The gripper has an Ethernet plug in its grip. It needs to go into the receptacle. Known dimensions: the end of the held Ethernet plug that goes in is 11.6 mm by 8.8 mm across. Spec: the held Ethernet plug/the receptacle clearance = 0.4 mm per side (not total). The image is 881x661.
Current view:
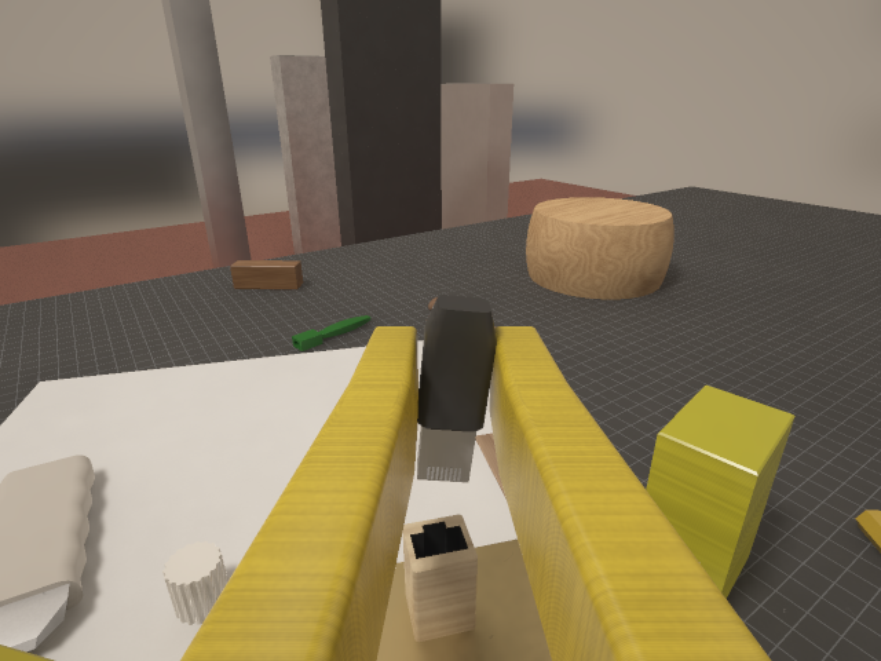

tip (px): [442, 472]
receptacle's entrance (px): [438, 541]
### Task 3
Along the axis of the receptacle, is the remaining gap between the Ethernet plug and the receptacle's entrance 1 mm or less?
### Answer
no
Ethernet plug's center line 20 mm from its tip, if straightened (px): [442, 397]
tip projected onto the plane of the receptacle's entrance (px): [442, 526]
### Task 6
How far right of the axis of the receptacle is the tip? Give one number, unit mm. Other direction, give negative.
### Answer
0.9
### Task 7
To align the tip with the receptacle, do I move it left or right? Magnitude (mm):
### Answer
0.9 mm left
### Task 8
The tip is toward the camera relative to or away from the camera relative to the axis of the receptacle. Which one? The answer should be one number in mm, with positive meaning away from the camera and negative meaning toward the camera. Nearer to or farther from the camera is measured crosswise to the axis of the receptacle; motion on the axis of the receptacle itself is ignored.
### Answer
4.6
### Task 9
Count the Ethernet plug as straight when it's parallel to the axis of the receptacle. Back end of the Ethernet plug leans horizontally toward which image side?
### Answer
Right
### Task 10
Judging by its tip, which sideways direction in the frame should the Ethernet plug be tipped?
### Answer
Right
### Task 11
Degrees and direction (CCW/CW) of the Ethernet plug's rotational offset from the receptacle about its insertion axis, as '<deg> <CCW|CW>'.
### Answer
12 CW
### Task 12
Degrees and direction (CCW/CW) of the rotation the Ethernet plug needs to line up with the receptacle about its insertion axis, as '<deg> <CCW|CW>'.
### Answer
12 CCW
